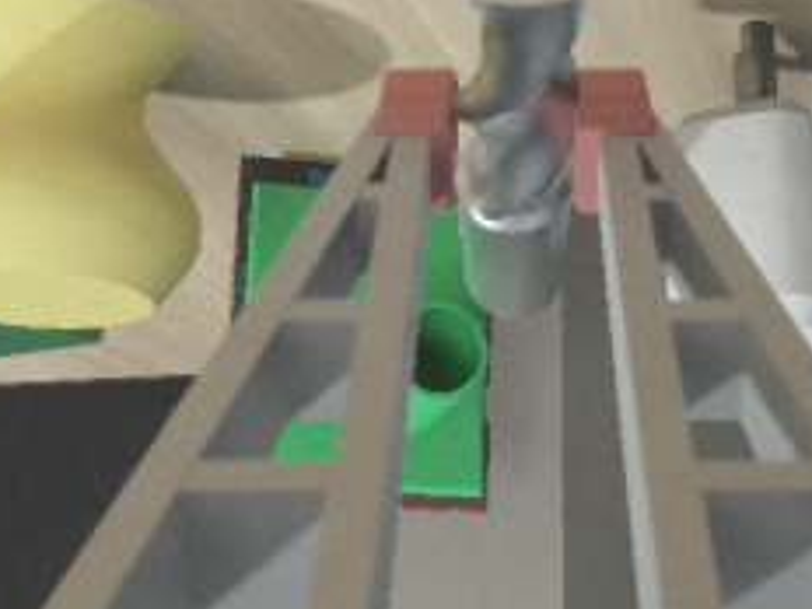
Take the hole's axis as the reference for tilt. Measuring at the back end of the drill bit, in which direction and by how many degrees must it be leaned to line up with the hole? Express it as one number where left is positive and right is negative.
-15°
